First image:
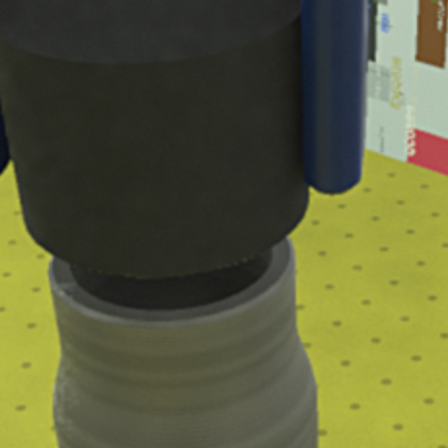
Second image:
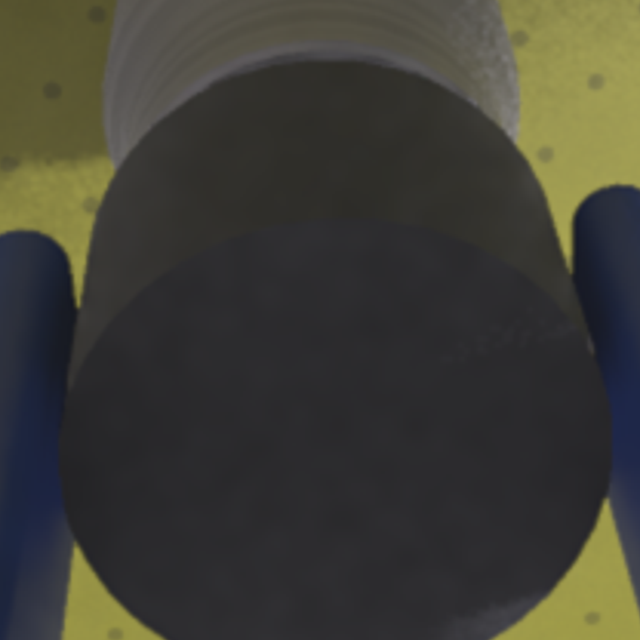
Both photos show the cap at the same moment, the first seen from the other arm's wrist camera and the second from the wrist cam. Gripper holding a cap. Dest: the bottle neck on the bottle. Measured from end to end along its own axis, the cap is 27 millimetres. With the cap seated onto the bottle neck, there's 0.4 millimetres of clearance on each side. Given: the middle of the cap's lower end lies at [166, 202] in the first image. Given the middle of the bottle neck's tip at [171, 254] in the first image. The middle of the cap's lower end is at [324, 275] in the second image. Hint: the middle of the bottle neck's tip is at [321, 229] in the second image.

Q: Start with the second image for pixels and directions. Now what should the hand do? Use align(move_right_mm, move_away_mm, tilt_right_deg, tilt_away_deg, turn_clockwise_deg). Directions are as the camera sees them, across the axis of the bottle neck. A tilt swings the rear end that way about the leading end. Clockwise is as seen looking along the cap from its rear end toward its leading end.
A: align(0.1, 0.0, 0, 0, 0)
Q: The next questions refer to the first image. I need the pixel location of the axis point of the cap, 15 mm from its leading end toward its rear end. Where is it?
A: [156, 93]
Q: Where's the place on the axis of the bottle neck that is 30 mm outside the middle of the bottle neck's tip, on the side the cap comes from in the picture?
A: [150, 37]
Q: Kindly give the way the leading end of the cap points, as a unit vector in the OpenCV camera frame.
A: [0.03, 0.76, 0.65]
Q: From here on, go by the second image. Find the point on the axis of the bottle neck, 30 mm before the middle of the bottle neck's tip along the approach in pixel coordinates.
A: [336, 428]
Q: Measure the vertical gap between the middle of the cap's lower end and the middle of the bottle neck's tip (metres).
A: 0.008
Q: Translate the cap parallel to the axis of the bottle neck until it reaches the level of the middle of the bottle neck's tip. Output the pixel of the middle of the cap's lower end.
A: [321, 229]
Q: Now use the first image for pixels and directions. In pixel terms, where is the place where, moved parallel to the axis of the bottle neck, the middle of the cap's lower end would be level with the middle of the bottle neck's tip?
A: [172, 254]
